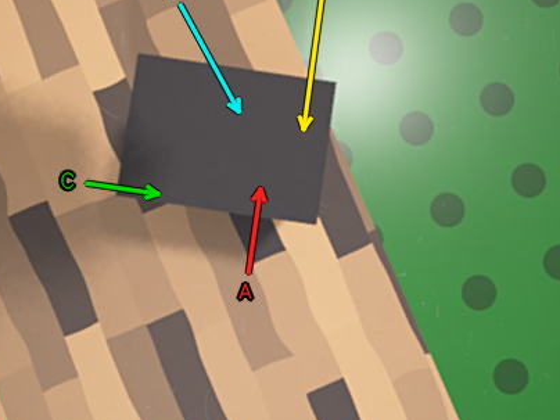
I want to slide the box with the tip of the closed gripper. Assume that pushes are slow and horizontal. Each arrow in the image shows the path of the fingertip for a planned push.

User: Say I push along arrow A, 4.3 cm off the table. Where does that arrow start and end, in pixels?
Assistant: From (248, 272) to (260, 189)

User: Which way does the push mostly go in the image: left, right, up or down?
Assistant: up

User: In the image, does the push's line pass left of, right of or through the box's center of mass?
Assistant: Right of it

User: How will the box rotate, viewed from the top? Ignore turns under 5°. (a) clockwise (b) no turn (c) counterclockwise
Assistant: c
